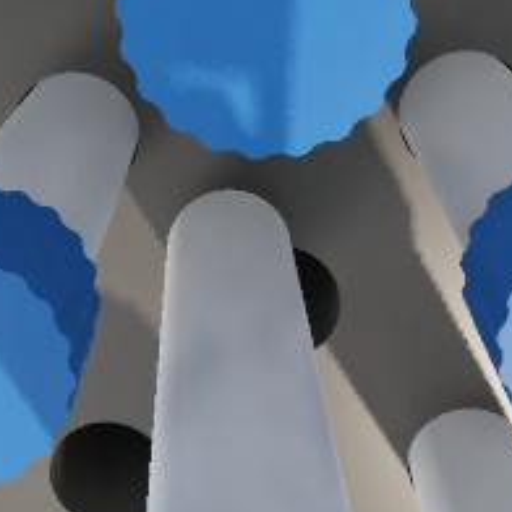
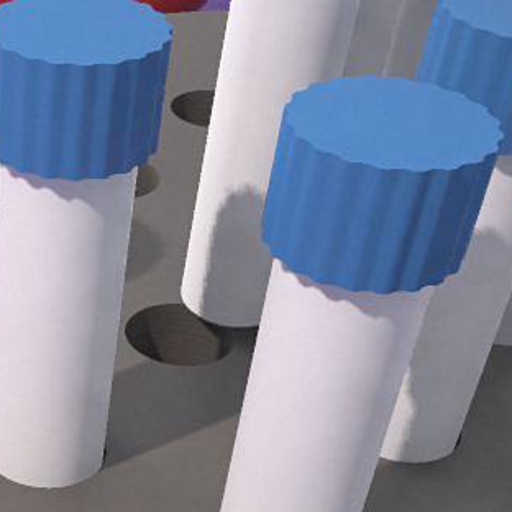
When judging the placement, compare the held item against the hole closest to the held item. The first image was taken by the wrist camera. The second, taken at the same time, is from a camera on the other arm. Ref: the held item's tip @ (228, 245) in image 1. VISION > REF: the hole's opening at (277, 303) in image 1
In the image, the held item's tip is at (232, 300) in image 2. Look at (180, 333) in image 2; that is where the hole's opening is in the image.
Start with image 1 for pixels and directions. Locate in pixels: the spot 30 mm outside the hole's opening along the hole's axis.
(284, 412)

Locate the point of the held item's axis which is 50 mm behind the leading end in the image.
(242, 438)

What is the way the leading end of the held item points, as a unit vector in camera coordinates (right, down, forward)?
[-0.01, -0.21, 0.98]

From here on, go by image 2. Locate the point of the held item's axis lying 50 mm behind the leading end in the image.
(287, 35)

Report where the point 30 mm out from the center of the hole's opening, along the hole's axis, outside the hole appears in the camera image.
(204, 181)

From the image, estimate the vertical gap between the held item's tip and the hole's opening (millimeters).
1.9 mm

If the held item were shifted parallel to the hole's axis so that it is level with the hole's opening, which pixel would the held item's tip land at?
(230, 308)

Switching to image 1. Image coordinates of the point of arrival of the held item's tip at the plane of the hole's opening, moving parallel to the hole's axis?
(229, 240)

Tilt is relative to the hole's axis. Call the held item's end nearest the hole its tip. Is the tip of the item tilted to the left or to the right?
The tip is tilted to the left.

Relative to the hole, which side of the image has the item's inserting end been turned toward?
Left

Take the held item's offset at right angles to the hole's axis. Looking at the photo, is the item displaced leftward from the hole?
Yes

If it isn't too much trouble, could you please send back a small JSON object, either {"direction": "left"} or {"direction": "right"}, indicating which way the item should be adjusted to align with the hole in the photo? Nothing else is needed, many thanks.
{"direction": "right"}

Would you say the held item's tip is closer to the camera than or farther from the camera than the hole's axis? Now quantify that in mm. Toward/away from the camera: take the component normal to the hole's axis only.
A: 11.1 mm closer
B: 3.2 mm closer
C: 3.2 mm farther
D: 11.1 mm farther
A

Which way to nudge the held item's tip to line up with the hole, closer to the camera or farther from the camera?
farther

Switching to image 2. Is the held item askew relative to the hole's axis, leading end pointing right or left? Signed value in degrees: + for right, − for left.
-1
